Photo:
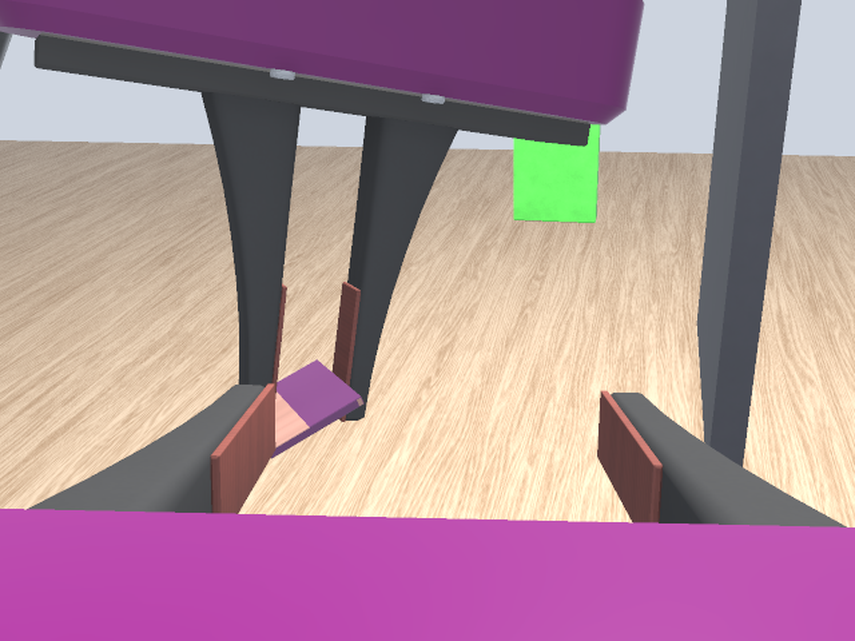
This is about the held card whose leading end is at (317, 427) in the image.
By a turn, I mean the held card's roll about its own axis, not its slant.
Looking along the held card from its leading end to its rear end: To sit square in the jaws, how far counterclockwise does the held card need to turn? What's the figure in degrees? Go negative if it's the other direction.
-31.6

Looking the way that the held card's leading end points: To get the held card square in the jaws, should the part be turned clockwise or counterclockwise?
Counterclockwise

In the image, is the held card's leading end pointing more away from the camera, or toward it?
Toward

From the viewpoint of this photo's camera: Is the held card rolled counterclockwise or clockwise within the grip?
Counterclockwise
